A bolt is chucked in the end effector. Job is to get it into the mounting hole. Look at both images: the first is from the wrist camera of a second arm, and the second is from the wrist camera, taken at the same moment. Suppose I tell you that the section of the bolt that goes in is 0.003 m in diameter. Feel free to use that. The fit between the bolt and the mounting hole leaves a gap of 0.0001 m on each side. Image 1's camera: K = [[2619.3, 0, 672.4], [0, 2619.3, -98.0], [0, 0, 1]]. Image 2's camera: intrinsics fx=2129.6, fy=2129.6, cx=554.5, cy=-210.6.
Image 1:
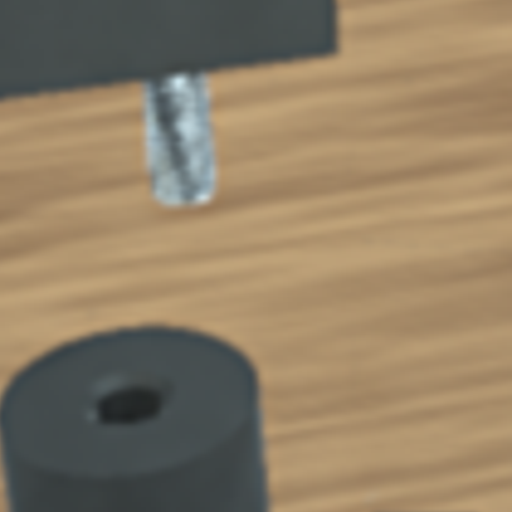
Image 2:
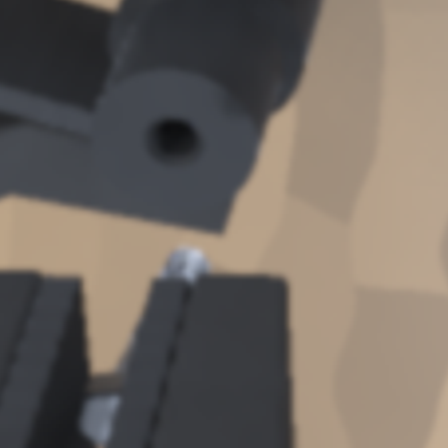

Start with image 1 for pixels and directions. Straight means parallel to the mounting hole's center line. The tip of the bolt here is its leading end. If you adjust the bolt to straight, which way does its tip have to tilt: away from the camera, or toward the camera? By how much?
Toward the camera, 5 degrees
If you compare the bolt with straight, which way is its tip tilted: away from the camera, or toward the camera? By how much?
Away from the camera, 5 degrees
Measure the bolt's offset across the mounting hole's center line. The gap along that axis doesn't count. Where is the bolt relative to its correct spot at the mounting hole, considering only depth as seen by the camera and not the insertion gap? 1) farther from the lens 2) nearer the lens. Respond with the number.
1
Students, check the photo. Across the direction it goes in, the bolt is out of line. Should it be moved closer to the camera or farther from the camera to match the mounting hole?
Closer
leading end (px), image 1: (183, 188)
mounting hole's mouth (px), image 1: (128, 397)
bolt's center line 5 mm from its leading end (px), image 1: (176, 98)
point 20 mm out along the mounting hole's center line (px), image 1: (85, 12)
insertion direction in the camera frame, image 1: [0.01, 0.91, 0.41]
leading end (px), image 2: (189, 264)
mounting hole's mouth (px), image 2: (174, 141)
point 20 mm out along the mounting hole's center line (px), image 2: (108, 324)
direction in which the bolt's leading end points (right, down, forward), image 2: [0.13, -0.42, 0.90]
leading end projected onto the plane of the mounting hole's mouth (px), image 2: (214, 185)
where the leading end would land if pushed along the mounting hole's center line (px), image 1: (199, 353)
